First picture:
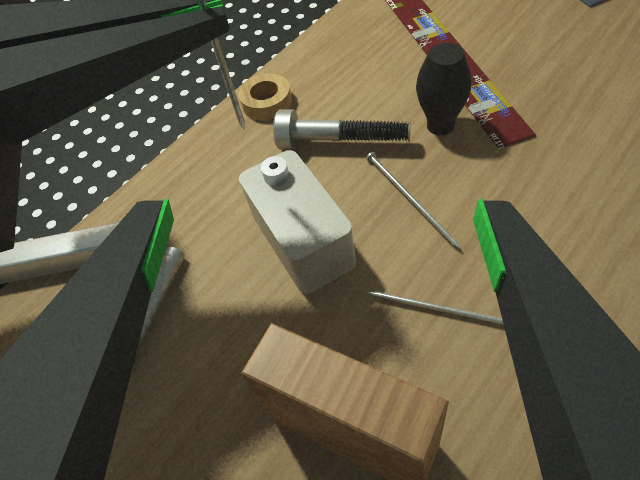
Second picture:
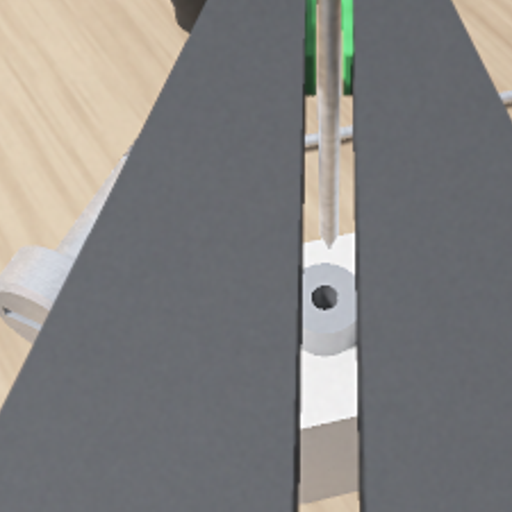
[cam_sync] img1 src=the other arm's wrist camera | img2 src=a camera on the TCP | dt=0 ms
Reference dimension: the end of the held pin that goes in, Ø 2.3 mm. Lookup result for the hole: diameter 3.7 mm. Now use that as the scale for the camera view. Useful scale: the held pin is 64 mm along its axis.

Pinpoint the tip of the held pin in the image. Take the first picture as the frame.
(244, 129)
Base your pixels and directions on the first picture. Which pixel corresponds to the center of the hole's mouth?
(273, 165)
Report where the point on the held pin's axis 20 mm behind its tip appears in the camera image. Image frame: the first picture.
(229, 85)
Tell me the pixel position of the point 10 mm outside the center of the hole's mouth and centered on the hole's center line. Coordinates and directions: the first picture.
(268, 148)
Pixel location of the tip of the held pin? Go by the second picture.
(329, 248)
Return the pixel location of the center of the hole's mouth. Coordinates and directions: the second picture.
(324, 297)
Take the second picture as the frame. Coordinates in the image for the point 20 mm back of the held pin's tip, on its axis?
(329, 143)
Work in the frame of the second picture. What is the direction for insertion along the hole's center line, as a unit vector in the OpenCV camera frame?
[0.00, 0.71, 0.70]
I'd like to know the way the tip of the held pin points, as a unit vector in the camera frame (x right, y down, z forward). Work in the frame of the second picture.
[0.00, 0.71, 0.70]
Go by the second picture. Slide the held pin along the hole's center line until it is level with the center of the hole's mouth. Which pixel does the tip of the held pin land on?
(329, 342)
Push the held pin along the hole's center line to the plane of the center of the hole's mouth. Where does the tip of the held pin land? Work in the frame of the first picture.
(258, 171)
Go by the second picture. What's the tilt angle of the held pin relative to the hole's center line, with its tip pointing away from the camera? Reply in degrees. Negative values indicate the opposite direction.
0
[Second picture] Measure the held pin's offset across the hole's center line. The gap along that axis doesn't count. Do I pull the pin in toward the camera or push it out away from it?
Push it out away from the camera, 6.5 mm.
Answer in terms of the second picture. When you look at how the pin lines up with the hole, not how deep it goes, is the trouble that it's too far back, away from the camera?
No
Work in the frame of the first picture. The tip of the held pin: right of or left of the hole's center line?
left
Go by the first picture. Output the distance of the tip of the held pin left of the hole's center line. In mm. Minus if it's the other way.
6.5
